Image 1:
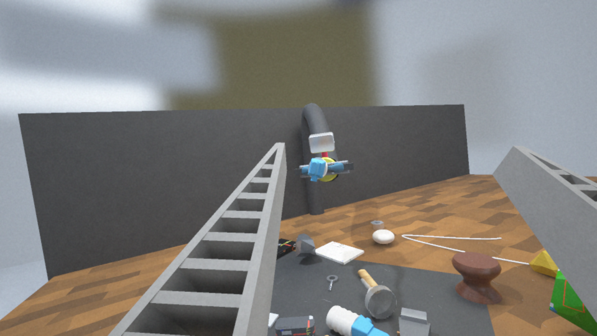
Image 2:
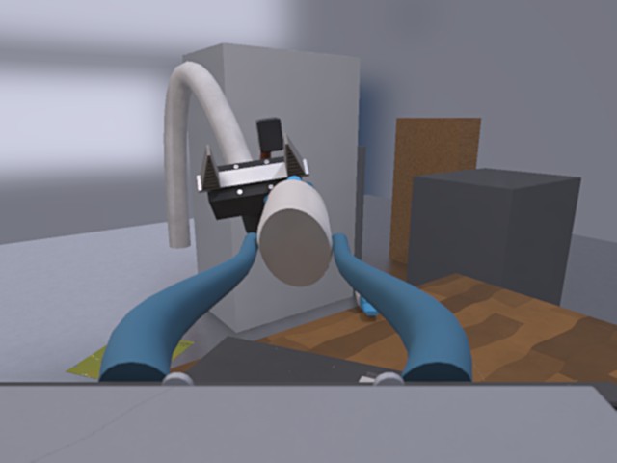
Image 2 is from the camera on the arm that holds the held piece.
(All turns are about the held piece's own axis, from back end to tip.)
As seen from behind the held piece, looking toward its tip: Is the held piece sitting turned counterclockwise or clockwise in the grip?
Counterclockwise

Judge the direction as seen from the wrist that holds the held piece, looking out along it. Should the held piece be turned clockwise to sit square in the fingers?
Yes
